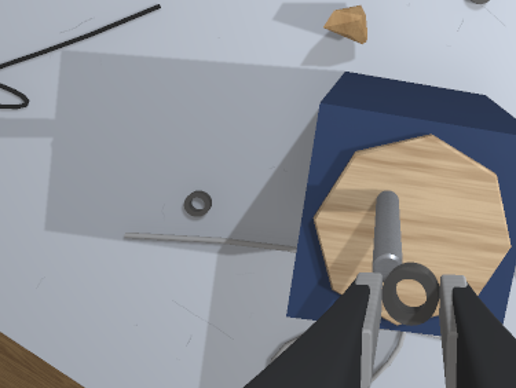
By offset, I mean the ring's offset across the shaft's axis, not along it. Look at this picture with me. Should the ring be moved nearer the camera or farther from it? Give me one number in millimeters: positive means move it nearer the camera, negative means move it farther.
+5.5 mm
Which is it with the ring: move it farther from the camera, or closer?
Move it closer to the camera, 5.5 mm.
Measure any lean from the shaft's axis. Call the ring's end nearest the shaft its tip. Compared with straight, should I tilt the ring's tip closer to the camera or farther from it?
Closer to the camera.
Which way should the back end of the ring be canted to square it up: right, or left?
It should be canted right.
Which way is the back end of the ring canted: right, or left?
It's canted left.
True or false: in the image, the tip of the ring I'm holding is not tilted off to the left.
True
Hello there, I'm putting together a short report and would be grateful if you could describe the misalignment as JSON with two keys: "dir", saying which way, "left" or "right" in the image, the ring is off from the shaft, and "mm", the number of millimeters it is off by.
{"dir": "right", "mm": 7.2}
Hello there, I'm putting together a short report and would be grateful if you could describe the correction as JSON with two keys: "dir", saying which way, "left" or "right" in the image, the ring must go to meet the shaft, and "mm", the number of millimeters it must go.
{"dir": "left", "mm": 7.2}
